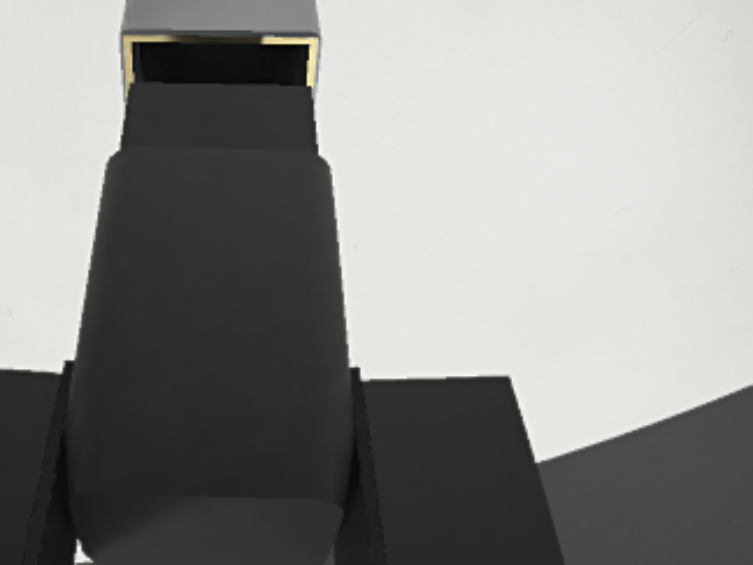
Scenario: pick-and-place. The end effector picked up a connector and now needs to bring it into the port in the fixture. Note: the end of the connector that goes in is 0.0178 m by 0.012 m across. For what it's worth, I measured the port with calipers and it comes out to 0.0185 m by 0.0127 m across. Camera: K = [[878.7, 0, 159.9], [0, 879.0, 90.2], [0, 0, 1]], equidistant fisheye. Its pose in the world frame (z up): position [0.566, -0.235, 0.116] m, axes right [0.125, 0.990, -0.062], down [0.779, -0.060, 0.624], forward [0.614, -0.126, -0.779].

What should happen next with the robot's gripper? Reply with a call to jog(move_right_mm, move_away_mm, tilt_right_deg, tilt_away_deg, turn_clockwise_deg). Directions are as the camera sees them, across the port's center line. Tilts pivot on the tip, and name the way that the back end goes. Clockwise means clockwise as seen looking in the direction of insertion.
jog(-0.1, 0.0, 0, 0, 0)

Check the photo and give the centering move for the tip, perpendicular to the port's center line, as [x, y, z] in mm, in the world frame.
[0.0, -0.1, 0.0]

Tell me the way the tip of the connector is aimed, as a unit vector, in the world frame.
[0.00, 0.01, -1.00]

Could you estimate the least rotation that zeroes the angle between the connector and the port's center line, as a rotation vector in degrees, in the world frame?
[0, 0, 0]
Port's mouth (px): (219, 90)
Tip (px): (219, 129)
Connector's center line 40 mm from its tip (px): (207, 496)
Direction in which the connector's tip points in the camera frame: [0.07, -0.63, 0.78]
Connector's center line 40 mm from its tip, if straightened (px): (210, 495)
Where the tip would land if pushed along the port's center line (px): (220, 90)
